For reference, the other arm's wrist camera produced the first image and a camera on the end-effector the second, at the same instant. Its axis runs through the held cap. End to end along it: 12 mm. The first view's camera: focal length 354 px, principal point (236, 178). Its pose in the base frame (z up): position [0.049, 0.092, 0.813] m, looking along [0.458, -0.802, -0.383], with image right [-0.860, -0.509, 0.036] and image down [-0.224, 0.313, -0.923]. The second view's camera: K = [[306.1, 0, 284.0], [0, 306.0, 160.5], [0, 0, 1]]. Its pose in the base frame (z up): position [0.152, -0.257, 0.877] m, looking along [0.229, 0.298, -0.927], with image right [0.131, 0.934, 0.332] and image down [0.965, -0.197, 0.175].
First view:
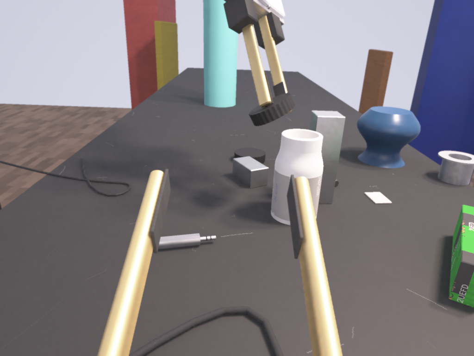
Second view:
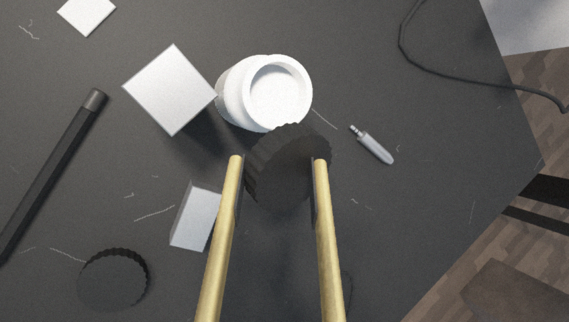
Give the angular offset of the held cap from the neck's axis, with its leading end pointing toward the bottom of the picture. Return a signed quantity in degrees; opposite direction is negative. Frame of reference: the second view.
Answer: -19

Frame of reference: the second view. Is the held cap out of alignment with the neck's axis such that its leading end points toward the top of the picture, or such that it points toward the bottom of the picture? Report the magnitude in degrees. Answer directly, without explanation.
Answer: Up, 19 degrees

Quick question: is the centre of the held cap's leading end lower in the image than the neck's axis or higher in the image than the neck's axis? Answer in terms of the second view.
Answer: Lower

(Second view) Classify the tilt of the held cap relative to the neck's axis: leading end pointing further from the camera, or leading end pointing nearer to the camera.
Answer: Nearer

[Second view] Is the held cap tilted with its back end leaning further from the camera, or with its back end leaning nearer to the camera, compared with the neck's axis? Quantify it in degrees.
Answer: Further, 23 degrees

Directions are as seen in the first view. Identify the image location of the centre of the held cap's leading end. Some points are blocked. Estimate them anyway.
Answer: (274, 114)

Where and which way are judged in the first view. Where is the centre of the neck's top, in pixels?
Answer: (302, 134)

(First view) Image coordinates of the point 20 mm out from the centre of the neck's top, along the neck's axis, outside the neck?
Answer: (304, 112)

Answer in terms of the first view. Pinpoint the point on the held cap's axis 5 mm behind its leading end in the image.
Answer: (272, 110)

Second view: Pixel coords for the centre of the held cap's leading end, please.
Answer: (281, 162)

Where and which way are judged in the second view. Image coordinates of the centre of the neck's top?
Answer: (279, 93)

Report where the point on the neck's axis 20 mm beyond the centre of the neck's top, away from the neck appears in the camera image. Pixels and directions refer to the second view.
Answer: (293, 91)

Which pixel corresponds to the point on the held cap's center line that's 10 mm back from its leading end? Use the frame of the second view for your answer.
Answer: (293, 173)

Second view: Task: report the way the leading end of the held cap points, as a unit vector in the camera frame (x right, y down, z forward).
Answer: [-0.56, -0.53, 0.64]

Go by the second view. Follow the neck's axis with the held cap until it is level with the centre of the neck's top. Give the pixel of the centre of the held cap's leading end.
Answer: (274, 158)

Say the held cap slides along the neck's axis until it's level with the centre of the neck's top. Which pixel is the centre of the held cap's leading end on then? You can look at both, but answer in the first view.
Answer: (273, 126)
